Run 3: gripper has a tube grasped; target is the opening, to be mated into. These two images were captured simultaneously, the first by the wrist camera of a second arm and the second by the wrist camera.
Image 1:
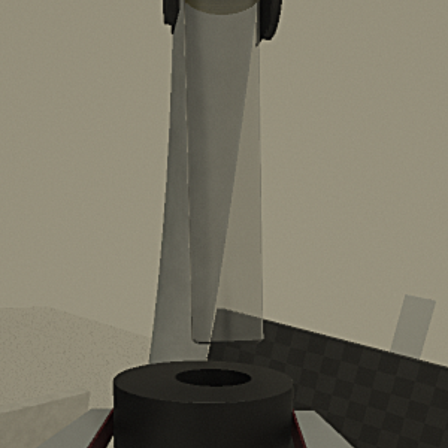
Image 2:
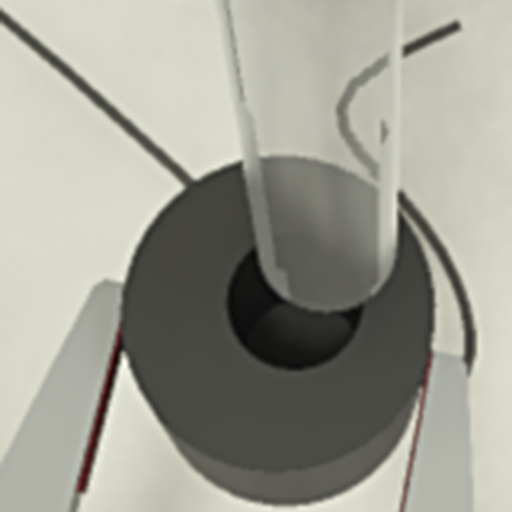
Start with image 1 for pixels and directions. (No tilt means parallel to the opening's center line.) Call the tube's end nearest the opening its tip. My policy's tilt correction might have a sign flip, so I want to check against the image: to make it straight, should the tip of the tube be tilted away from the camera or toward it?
The tip should be tilted away from the camera.
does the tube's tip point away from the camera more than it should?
no
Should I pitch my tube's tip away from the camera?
Yes.
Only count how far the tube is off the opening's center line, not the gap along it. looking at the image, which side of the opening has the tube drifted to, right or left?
right
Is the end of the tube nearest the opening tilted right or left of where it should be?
right
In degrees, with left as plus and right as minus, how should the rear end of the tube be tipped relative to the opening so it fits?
-3°
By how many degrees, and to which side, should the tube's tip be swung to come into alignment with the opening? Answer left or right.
3 degrees, left
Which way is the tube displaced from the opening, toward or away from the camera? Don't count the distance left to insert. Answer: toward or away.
away
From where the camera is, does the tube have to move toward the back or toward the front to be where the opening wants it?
front
